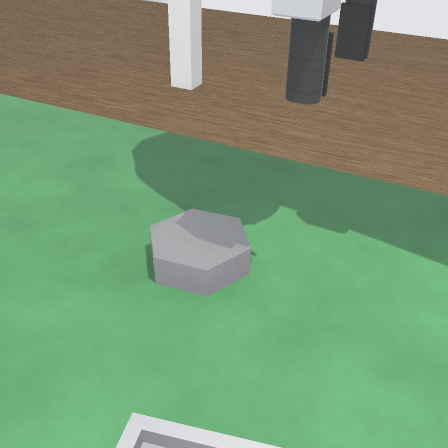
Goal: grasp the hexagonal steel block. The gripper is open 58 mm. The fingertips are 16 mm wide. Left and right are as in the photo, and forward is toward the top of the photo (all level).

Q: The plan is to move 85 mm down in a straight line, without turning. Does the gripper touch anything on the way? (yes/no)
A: no
